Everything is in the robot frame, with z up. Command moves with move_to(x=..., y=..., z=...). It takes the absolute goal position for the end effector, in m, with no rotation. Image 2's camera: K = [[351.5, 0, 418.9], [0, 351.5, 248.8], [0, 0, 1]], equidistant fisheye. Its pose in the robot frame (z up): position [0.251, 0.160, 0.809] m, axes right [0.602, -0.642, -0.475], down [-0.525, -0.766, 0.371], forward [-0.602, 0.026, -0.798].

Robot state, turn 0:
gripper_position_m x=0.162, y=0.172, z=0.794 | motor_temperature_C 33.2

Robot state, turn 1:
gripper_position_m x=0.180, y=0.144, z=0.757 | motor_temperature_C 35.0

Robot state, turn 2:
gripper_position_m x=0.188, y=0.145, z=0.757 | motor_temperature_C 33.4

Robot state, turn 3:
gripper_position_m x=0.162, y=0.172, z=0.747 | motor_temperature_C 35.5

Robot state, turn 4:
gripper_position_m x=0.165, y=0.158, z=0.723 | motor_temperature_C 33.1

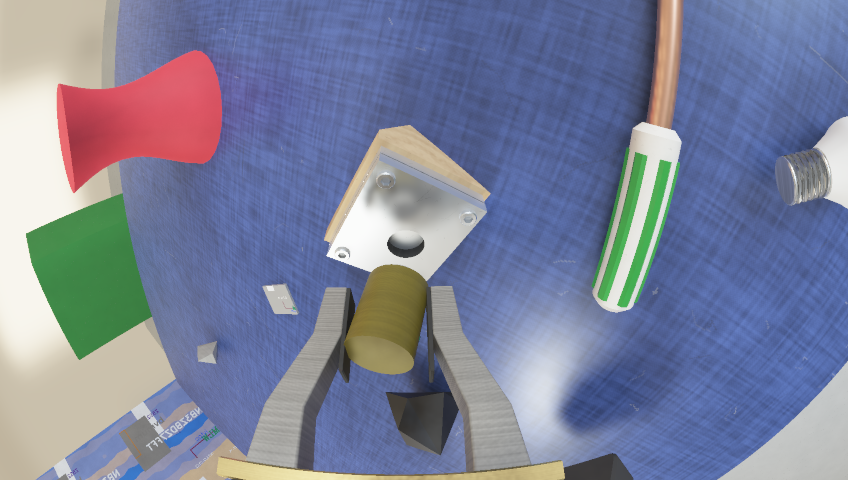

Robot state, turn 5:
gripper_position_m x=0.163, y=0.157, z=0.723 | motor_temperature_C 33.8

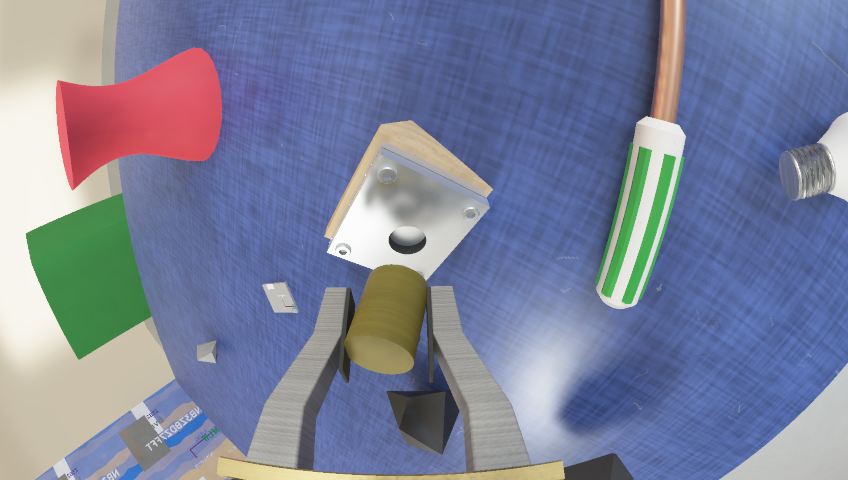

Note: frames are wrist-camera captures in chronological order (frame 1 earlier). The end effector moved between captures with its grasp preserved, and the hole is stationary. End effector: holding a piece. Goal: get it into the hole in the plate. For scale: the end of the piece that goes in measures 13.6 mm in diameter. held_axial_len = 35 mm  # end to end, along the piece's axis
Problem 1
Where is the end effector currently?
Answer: x=0.163, y=0.157, z=0.723

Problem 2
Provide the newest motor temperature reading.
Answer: 33.8 C

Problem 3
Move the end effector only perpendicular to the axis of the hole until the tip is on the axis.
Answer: move_to(x=0.164, y=0.156, z=0.722)
